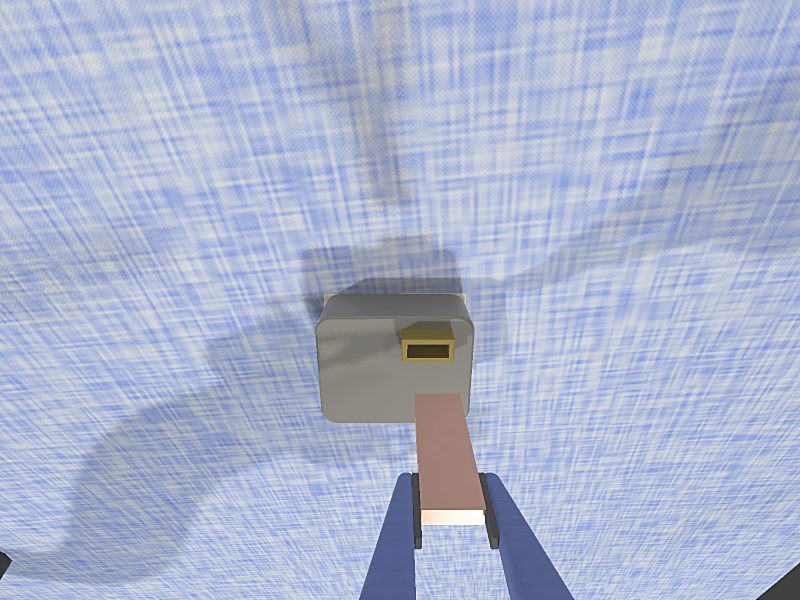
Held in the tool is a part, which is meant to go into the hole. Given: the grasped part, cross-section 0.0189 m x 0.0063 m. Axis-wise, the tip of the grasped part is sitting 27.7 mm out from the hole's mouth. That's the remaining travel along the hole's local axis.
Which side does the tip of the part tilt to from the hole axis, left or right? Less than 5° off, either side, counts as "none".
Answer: none

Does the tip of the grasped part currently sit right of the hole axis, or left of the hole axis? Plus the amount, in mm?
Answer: right, 0.8 mm

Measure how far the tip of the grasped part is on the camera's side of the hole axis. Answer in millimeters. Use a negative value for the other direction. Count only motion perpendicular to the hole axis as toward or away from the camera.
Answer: -8.6

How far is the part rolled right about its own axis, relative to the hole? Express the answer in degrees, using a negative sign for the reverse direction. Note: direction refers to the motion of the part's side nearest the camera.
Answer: 0.0

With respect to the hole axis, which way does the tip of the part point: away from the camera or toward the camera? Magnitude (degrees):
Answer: toward, 0.7°

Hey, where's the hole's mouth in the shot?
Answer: (428, 351)

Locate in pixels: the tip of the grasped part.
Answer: (436, 399)

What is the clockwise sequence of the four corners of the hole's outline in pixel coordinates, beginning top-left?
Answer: (407, 344), (449, 344), (448, 357), (407, 358)

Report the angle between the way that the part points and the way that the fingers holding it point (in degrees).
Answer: 0.0°

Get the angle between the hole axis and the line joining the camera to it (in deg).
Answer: 27.7°

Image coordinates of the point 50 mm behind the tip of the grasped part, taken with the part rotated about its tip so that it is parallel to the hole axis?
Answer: (450, 491)

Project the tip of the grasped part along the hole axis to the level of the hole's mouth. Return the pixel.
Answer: (432, 366)

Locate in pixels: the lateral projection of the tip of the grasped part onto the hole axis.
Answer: (432, 382)
